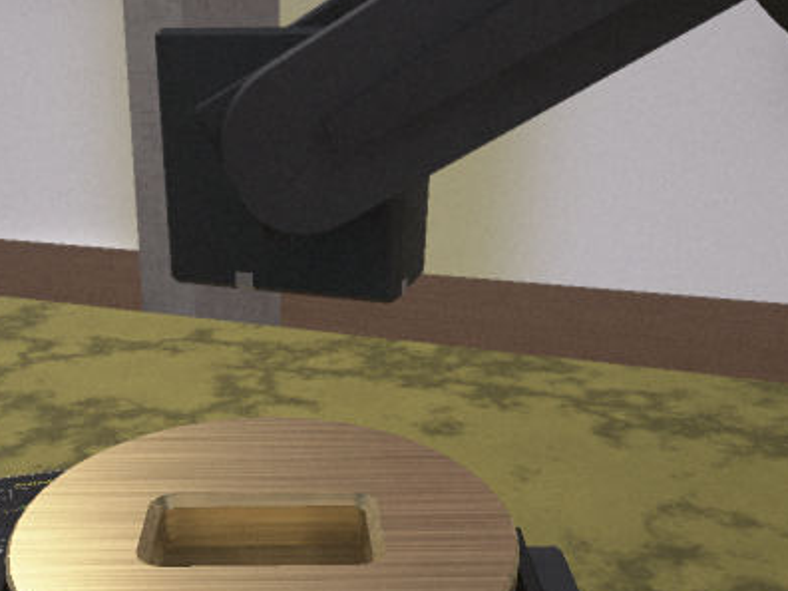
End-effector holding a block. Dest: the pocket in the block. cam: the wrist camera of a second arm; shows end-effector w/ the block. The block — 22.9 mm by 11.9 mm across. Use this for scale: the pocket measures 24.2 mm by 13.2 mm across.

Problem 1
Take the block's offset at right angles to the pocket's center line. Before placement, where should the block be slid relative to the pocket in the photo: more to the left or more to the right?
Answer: It should be slid more to the left.

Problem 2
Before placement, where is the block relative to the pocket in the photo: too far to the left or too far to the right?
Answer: It's too far to the right.
